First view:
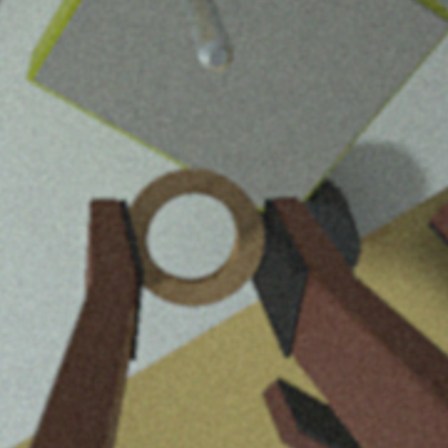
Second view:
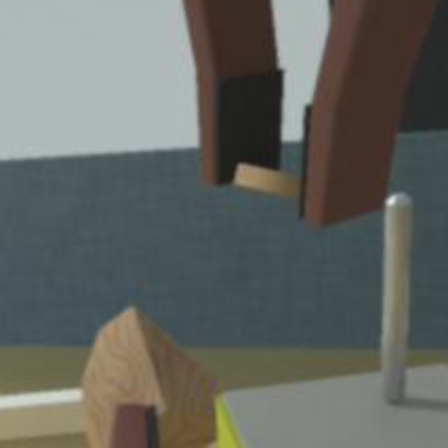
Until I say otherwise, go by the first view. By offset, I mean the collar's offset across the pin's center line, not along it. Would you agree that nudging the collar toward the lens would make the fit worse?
No

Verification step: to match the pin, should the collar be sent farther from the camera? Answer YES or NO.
NO

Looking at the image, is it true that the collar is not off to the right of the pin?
Yes

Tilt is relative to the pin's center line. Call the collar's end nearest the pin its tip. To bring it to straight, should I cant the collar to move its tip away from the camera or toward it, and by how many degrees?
Tip toward the camera, 20.4°

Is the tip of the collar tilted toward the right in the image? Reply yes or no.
no

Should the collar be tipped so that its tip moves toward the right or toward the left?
Its tip should move toward the right.

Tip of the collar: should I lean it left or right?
Right.
